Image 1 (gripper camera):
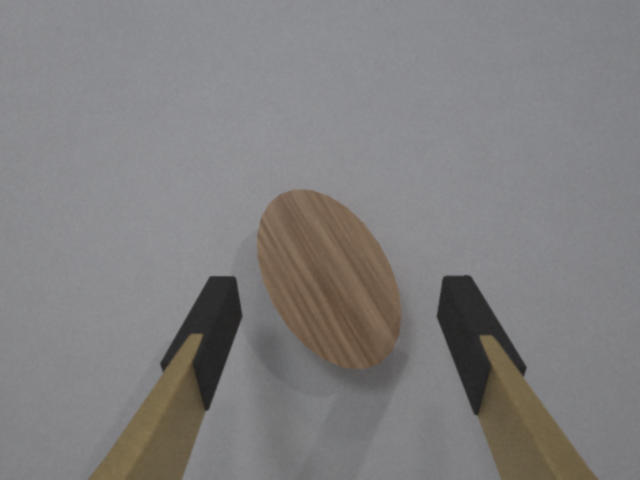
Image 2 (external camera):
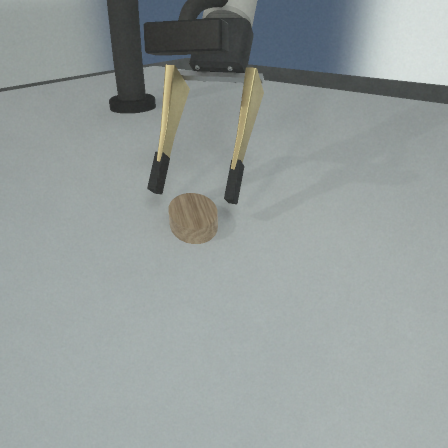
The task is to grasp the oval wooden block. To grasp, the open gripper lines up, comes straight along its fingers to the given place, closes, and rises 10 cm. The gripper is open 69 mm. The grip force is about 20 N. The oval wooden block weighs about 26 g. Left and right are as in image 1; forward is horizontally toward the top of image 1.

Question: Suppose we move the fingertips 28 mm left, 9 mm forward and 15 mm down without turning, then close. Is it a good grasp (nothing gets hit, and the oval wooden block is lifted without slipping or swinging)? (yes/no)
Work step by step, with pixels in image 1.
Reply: Open fingertips: (183, 275) and (355, 275)
Their height above the table: 10 mm
Way in: a finger hits the oval wooden block at (379, 317).
Answer: no
